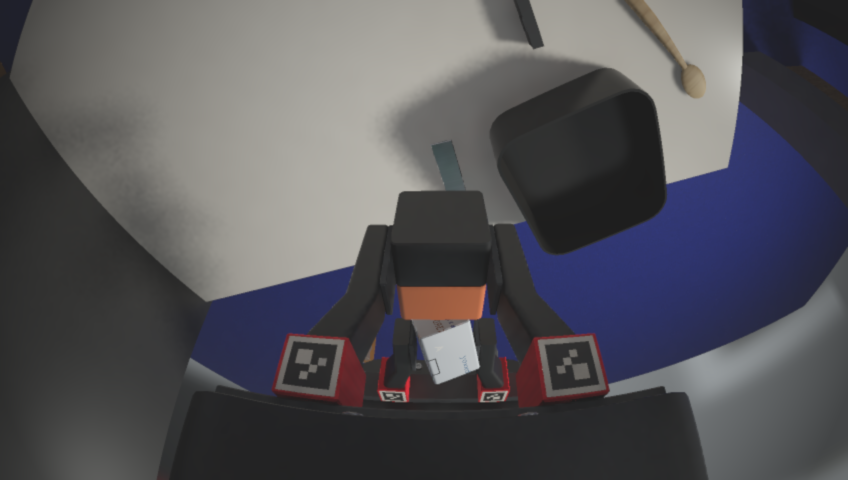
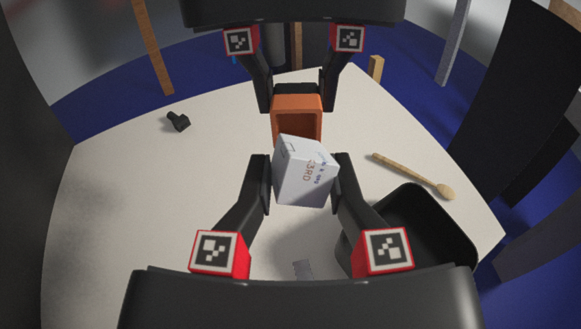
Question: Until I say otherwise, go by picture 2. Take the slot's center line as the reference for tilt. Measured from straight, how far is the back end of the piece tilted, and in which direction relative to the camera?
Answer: 18°, toward the camera

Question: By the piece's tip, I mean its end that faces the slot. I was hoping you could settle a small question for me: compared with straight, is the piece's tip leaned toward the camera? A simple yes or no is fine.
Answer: No

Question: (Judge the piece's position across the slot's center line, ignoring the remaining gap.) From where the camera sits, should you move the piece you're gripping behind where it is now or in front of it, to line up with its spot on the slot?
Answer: In front

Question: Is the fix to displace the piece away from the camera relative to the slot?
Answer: No

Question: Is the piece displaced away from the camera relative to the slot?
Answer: Yes

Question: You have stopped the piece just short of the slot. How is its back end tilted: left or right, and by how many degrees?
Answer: Right, 12°

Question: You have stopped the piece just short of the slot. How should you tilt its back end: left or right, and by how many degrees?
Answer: Left, 12°

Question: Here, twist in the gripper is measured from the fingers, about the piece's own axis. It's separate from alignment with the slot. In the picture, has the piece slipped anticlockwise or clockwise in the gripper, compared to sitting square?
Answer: clockwise

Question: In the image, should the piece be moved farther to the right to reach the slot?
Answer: Yes

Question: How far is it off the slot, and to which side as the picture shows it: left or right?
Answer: 1.6 mm to the left

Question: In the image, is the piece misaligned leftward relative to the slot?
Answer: Yes

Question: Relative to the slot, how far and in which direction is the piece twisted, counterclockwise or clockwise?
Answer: It's twisted 19° clockwise.

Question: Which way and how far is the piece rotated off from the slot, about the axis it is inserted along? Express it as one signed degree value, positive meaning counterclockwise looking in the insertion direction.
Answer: -19°
